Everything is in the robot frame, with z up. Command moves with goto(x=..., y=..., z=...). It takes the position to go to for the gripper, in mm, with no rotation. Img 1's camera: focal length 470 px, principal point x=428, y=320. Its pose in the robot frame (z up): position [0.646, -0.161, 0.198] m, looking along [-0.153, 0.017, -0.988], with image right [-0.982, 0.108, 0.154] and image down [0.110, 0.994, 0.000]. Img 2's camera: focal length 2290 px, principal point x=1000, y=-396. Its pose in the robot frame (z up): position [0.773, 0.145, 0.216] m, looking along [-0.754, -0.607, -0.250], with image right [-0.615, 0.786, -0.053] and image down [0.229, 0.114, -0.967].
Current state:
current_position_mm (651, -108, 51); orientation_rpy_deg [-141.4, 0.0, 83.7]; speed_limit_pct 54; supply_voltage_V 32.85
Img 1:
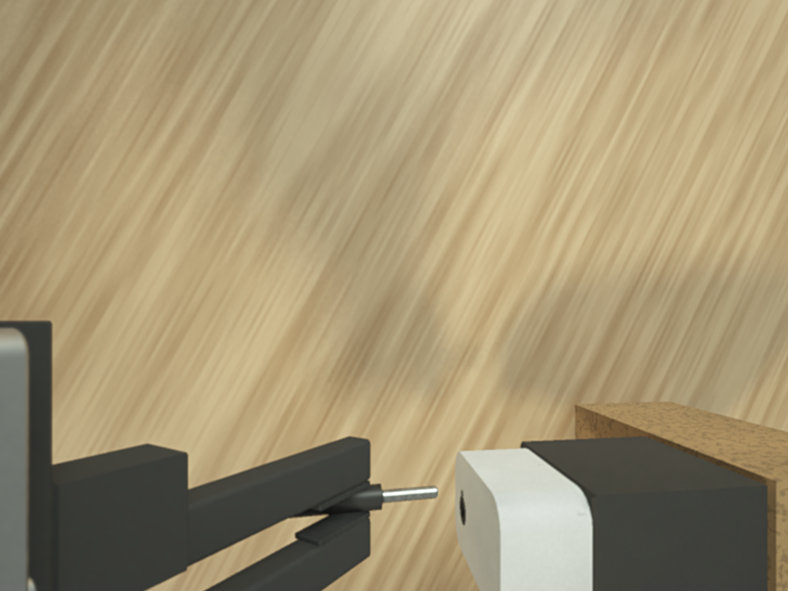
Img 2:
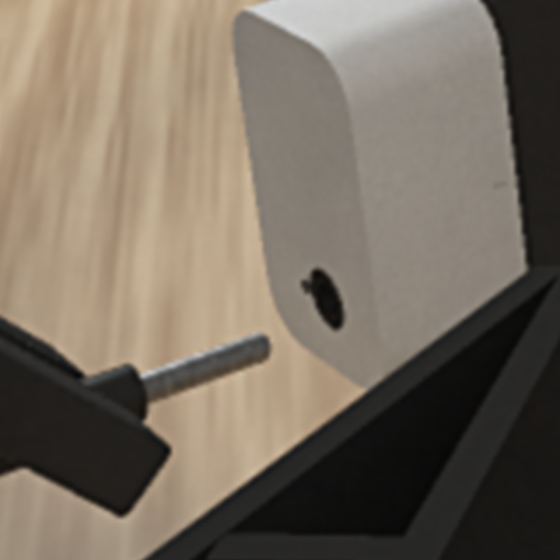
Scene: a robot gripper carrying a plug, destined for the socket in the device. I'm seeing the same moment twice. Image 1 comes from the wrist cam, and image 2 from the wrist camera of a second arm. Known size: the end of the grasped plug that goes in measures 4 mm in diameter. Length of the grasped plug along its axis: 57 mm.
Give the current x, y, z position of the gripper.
(651, -108, 51)
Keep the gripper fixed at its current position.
goto(x=651, y=-108, z=51)
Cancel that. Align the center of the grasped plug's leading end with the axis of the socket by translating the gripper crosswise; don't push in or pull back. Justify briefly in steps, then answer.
Now at (651, -108, 51)
Move by (0, 4, 5)
x: 651 + 0 = 651
y: -108 + 4 = -104
z: 51 + 5 = 56
=> goto(x=651, y=-104, z=56)
